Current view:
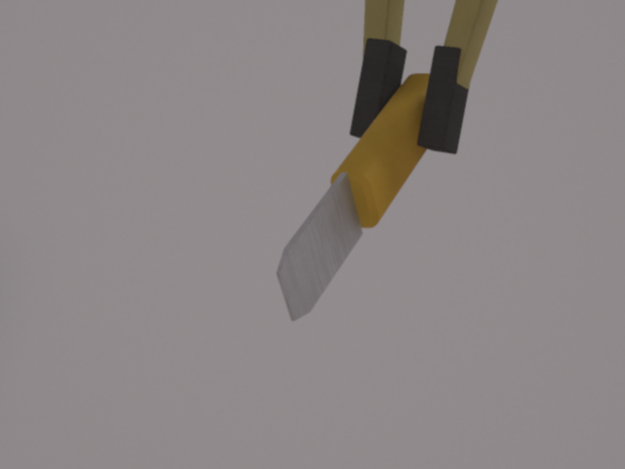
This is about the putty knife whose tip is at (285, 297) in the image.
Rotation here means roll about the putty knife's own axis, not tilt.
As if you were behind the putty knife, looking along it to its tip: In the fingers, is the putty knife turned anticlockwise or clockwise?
clockwise
